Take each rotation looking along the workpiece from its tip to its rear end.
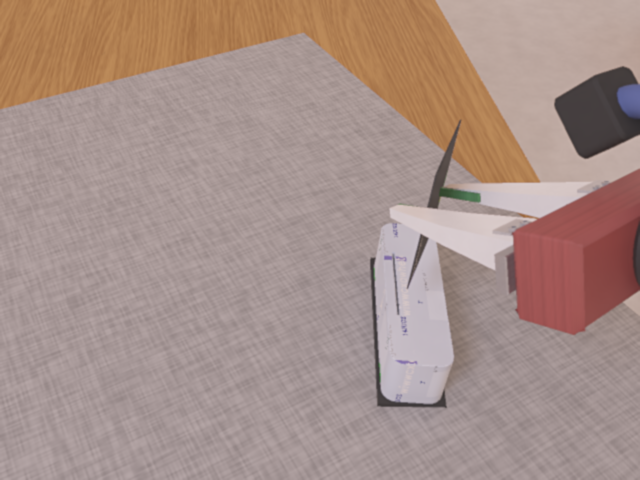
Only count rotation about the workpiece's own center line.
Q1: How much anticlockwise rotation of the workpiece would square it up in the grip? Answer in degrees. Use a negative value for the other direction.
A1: +30
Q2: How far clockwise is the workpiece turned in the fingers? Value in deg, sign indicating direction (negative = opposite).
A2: +30
